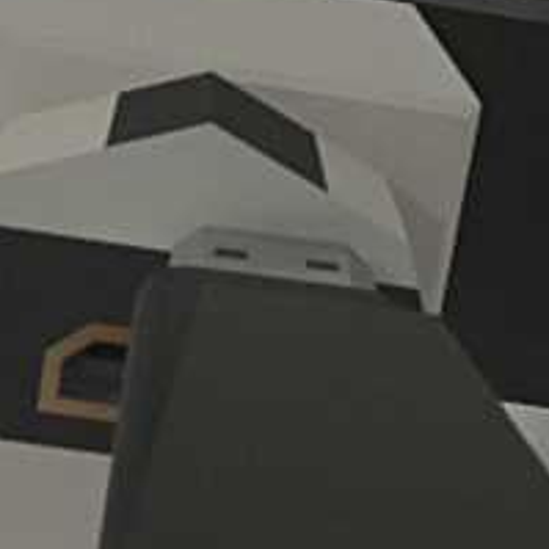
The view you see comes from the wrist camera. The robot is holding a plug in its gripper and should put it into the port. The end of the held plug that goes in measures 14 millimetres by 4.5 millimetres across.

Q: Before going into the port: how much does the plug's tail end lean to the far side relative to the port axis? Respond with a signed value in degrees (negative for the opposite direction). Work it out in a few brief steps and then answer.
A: Tip at [272, 262]
10 mm back along its center line: [271, 329]
If it were straight, that would be at [276, 304]
The difference has a component of 25.4 px to the far side
At about 14.82 px/mm, that's 25.4 / 14.82 = 1.7 mm
Its tail end leans asin(1.7 / 10) = 10° that way, so its tip points to the near side
So: 10

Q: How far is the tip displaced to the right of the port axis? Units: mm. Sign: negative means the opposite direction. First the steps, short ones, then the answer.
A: Tip at [272, 262], port at [159, 381]
Gap along the axis ≈ 0.6 mm
Pushed straight in, it lands at [272, 260]
Its miss has a component of 111.9 px right
Scale that way ≈ 14.26 px/mm
Offset = 111.9 / 14.26 = 7.8 mm
So: 7.8

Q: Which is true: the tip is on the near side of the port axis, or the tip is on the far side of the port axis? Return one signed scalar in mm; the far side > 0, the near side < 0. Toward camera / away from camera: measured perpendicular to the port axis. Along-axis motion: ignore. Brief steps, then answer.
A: Tip at [272, 262], port at [159, 381]
Gap along the axis ≈ 0.6 mm
Pushed straight in, it lands at [272, 260]
Its miss has a component of 121.2 px to the near side
Scale that way ≈ 13.6 px/mm
Offset = 121.2 / 13.6 = 8.9 mm
So: -8.9
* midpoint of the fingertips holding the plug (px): [297, 438]
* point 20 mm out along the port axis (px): [150, 489]
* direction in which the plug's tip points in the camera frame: [0.00, -0.47, 0.88]
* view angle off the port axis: 19°
